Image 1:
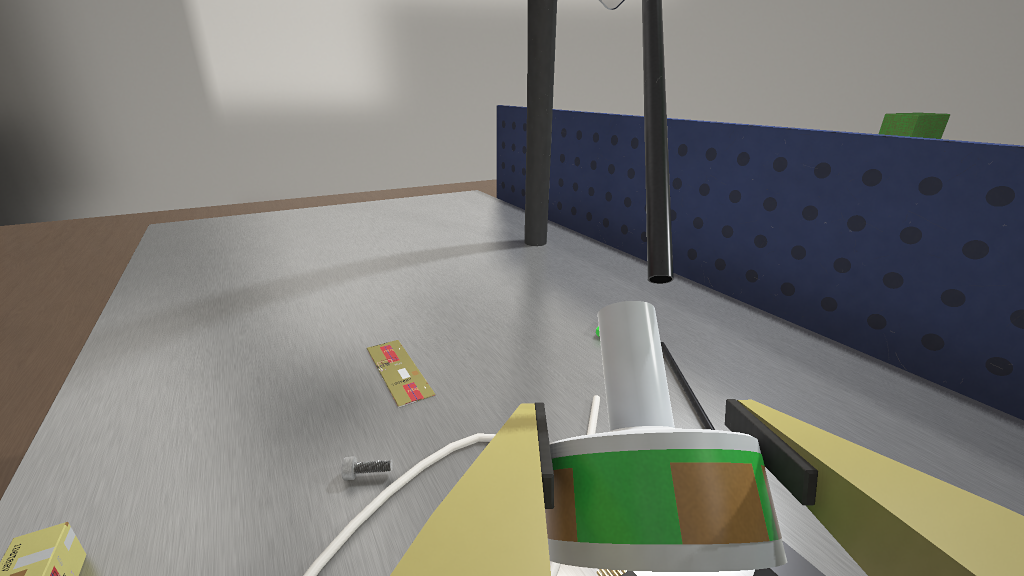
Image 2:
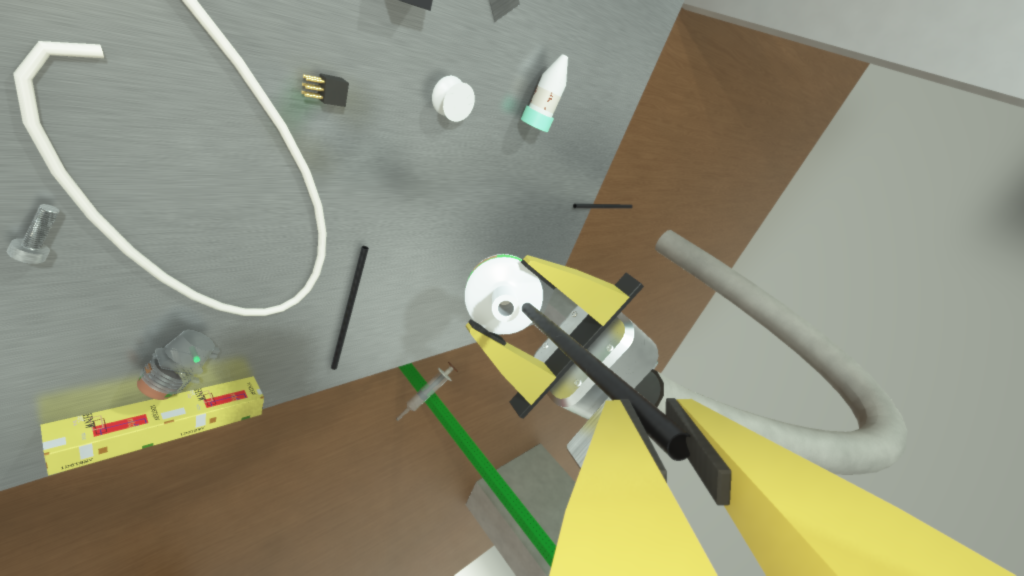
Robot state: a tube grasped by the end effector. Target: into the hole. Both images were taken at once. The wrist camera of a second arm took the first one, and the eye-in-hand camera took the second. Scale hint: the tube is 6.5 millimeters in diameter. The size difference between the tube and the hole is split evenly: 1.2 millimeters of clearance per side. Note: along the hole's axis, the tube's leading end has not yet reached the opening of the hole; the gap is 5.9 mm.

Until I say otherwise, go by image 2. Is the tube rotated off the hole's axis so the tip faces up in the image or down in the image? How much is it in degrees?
0°
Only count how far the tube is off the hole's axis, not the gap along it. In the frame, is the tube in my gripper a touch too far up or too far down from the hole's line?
up
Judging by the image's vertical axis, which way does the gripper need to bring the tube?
Down
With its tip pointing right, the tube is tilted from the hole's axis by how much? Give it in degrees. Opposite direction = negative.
-8
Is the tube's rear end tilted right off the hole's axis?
Yes
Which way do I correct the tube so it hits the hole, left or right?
left
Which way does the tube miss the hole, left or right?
right
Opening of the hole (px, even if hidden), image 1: [625, 312]
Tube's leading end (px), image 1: [660, 279]
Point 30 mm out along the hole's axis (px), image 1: [613, 220]
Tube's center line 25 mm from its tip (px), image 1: [657, 196]
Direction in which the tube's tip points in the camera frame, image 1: [-0.08, 0.94, -0.34]
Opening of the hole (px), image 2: [505, 308]
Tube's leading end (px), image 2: [527, 308]
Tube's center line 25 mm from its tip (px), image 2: [538, 318]
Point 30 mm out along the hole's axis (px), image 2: [508, 321]
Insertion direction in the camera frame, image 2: [-0.05, -0.17, 0.98]
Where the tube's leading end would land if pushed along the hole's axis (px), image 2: [526, 306]
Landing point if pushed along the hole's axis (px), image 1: [664, 300]
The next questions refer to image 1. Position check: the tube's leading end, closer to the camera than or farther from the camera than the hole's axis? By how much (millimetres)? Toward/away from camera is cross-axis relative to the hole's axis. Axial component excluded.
5.0 mm closer
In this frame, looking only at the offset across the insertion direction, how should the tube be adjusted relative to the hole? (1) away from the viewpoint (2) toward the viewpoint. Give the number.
1
